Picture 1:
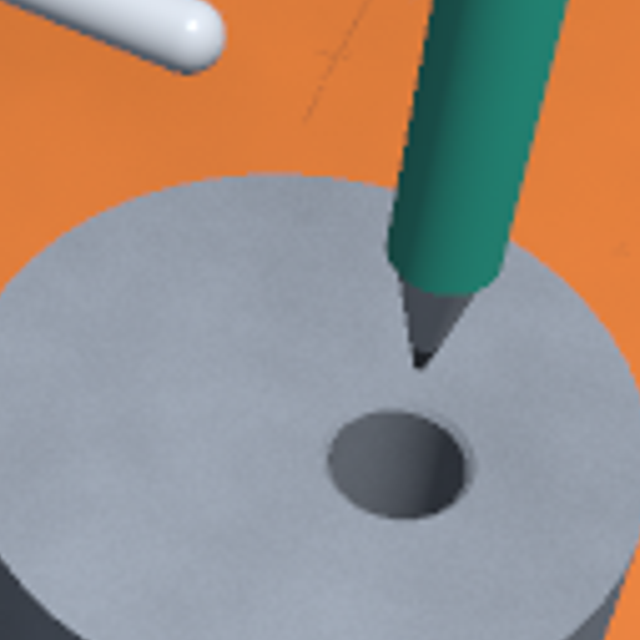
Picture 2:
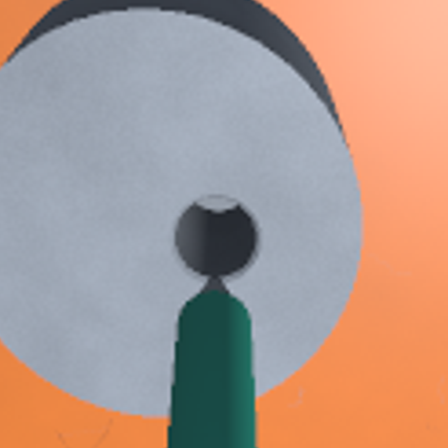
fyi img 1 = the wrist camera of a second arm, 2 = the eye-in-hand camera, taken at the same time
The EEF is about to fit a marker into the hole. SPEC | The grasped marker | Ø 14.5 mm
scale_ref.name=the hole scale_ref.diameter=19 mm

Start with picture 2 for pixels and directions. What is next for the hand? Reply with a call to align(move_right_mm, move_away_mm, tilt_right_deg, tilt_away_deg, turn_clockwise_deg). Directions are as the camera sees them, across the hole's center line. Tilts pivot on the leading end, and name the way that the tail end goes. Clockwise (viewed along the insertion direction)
align(-0.2, 0.1, 0, 0, 0)
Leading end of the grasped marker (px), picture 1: (419, 366)
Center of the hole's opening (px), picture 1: (398, 459)
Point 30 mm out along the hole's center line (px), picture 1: (430, 307)
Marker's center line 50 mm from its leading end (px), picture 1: (483, 72)
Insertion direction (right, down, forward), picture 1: [-0.08, 0.57, 0.82]
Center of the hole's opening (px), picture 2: (215, 240)
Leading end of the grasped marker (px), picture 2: (215, 276)
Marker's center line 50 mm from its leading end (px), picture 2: (212, 409)
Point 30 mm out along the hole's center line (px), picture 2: (213, 302)
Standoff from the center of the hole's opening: 19 mm
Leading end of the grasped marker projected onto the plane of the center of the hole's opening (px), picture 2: (216, 240)
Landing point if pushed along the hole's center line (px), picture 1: (400, 459)
